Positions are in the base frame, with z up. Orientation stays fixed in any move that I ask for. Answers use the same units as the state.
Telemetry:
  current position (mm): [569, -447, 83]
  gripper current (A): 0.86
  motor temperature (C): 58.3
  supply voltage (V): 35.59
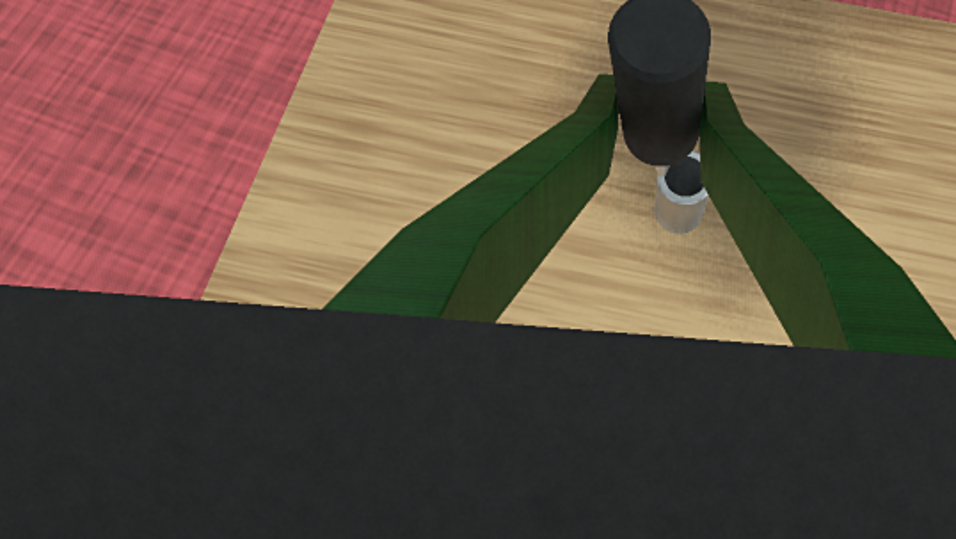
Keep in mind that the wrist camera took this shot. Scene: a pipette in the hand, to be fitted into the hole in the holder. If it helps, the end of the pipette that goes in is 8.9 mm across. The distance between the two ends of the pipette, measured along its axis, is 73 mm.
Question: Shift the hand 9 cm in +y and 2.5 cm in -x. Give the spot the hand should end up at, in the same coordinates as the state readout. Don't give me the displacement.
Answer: [544, -357, 83]
